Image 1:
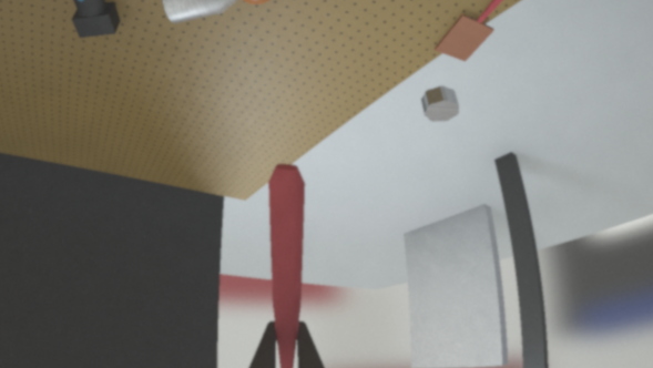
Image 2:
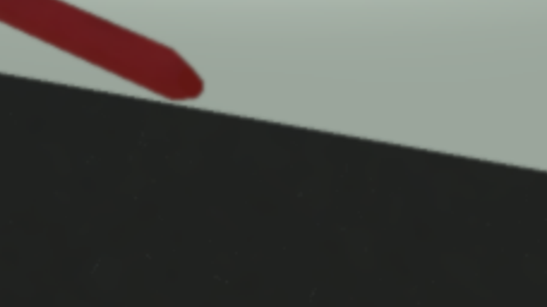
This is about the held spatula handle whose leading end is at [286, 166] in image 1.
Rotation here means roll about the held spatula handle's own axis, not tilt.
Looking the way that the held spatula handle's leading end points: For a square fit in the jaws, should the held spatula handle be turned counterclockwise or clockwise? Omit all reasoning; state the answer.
Clockwise
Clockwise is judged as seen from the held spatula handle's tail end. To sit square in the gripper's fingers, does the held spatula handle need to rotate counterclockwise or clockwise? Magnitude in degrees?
15° clockwise
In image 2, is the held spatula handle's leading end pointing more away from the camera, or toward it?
Toward
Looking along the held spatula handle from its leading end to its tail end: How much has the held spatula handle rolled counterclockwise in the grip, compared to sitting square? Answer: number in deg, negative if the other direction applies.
-15
